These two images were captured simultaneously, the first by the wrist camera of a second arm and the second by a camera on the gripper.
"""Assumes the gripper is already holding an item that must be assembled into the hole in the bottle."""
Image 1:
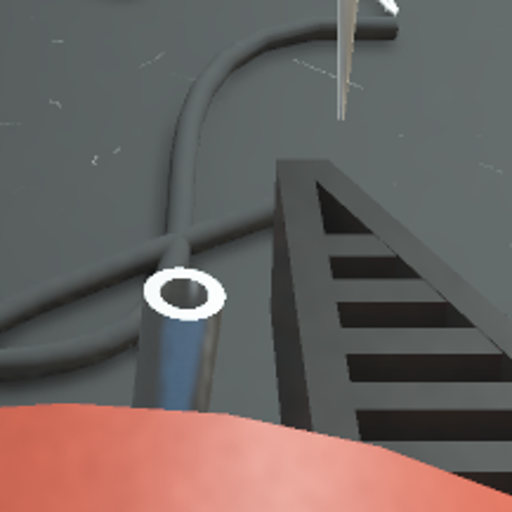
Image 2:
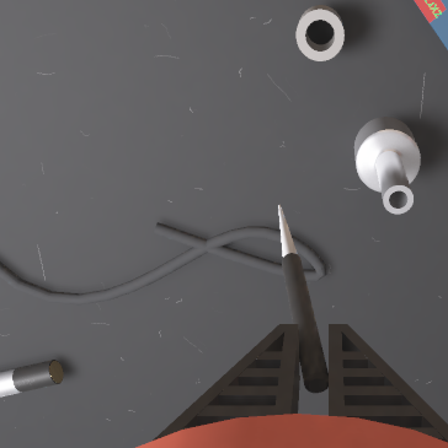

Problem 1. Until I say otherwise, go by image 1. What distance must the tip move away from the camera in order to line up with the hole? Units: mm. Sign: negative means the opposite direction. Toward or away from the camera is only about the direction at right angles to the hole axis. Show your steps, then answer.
Image 1: tip at [341, 118], hole at [184, 293]
Image 2: tip at [279, 205], hole at [398, 199]
Let g be the gap along the axis, d the offset away from image 1's camera, and s the offset to the right in image 1
s ≈ 19.5 mm
In image 1 it looks 30.6 mm out along the axis: 0.78 g + 0.62 d - 0.03 s = 30.6
In image 2 it looks -42.8 mm across the axis (right is positive): -0.99 d - 0.14 s = -42.8
Solving: g = 7.8 mm, d = 40.5 mm
=> -40.5

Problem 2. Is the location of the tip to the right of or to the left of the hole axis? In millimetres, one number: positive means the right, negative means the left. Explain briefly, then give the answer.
Tip at [341, 118], hole at [184, 293]
Gap along the axis ≈ 7.7 mm
Pushed straight in, it lands at [334, 158]
Its miss has a component of 127.9 px to the right
Scale that way ≈ 6.56 px/mm
Offset = 127.9 / 6.56 = 19.5 mm
=> 19.5

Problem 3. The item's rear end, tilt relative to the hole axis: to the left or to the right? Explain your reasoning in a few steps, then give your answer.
Tip at [341, 118]
20 mm back along its center line: [346, 17]
If it were straight, that would be at [359, 10]
The difference has a component of 12.1 px to the left
At about 6.57 px/mm, that's 12.1 / 6.57 = 1.8 mm
Its rear end leans asin(1.8 / 20) = 5° that way, so its tip points to the right
=> Left

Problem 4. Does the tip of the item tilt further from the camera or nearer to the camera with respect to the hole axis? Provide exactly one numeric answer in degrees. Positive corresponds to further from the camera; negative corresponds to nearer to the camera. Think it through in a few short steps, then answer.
If it were straight, the item would be seen about 58° from end-on
It's seen about 51° from end-on
Its rear end leans 58 - 51 = 7° nearer to the camera, so its tip points further from the camera
=> 7
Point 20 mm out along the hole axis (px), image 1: [198, 180]
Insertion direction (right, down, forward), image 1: [-0.08, 0.83, 0.55]
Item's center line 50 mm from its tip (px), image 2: [292, 268]
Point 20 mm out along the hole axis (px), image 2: [403, 219]
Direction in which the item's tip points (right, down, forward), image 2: [-0.15, -0.52, 0.84]
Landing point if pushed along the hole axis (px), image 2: [280, 198]

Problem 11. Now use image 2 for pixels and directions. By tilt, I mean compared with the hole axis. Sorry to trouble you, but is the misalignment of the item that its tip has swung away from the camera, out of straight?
No

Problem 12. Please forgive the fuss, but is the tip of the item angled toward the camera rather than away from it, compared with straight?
Yes
